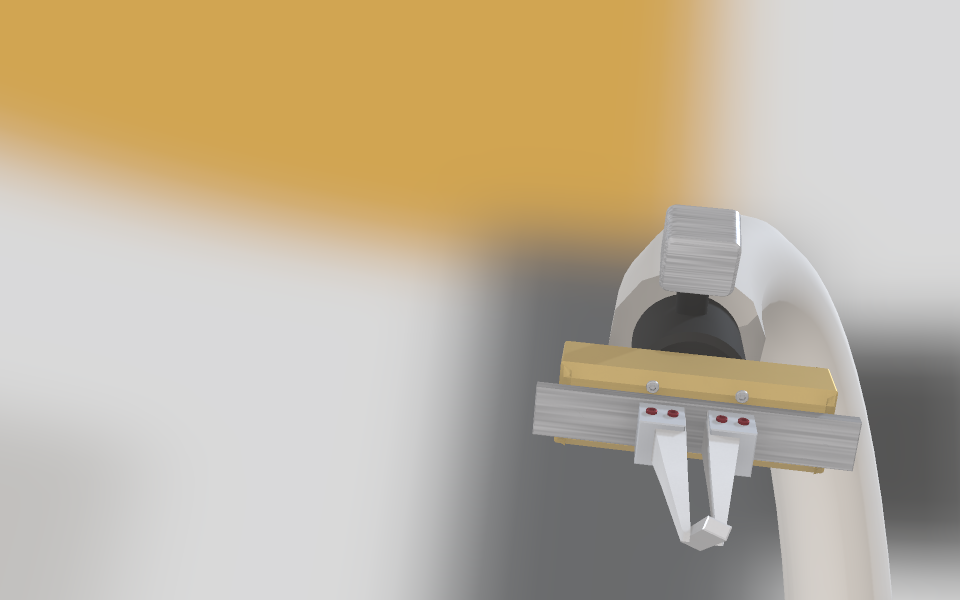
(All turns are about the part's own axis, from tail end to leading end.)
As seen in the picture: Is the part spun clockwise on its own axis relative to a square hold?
Yes
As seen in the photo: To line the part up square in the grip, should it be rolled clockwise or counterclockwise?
Counterclockwise
